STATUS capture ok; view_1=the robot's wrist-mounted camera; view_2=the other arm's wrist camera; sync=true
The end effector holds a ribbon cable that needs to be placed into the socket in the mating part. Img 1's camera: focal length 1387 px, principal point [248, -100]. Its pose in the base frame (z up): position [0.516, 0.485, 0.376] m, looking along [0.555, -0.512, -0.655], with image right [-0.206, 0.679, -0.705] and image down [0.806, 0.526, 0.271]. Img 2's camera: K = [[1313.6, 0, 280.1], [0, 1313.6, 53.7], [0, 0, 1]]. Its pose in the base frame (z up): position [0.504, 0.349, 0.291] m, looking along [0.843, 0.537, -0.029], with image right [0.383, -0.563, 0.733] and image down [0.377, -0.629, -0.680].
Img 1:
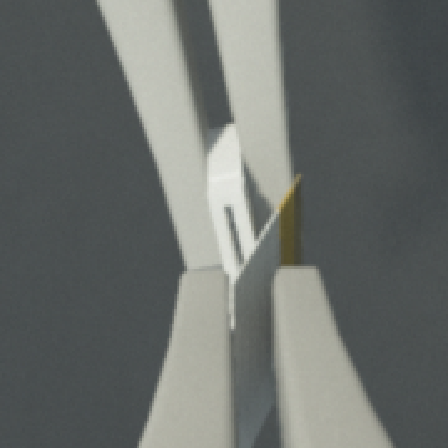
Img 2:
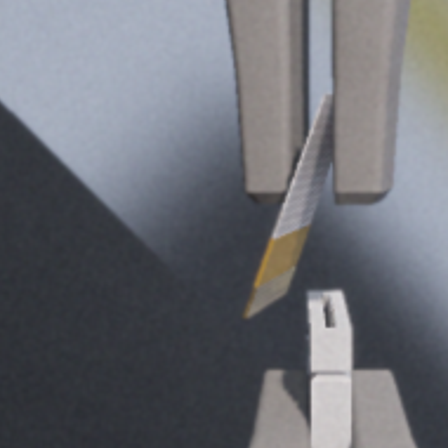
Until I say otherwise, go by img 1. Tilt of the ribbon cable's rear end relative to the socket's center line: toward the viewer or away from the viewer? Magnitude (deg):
0°

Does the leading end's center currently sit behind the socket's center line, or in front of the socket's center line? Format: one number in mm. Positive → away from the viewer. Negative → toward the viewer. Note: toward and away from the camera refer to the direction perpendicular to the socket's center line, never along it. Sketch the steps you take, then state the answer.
Img 1: leading end at [300, 259], socket at [248, 292]
Img 2: leading end at [266, 304], socket at [327, 308]
Let g be the gap along the axis, d the offset away from img 1's camera, and s the offset to the right in img 1
s ≈ 7.5 mm
In img 1 it looks -3.7 mm out along the axis: 0.49 g + 0.87 d - 0.03 s = -3.7
In img 2 it looks 0.5 mm out along the axis: 0.99 g + 0.16 d + 0.01 s = 0.5
Solving: g = 1.2 mm, d = -4.7 mm
=> -4.7

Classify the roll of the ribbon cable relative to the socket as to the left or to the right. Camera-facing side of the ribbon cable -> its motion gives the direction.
Right

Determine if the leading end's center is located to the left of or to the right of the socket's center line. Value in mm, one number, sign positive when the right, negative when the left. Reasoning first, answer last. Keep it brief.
Leading end at [300, 259], socket at [248, 292]
Gap along the axis ≈ 1.2 mm
Pushed straight in, it lands at [300, 255]
Its miss has a component of 55.6 px to the right
Scale that way ≈ 7.43 px/mm
Offset = 55.6 / 7.43 = 7.5 mm
=> 7.5

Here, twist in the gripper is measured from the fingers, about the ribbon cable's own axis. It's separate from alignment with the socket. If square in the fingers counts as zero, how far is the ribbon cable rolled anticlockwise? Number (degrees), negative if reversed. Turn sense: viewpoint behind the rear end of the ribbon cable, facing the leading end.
0

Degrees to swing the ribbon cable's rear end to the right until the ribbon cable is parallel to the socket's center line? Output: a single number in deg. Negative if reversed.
20

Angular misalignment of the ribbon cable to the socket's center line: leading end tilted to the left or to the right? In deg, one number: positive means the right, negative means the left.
20
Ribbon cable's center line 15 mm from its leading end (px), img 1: [267, 320]
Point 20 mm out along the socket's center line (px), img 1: [253, 377]
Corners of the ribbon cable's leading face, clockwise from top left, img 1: [298, 178], [301, 178], [303, 339], [299, 338]
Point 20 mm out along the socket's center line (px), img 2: [327, 154]
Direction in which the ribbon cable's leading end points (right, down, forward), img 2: [-0.34, 0.94, 0.01]
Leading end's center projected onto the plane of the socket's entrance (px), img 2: [266, 313]

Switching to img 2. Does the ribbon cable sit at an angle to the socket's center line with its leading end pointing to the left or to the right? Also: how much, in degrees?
20° left

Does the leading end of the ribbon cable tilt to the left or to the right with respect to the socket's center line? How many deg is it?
20° left
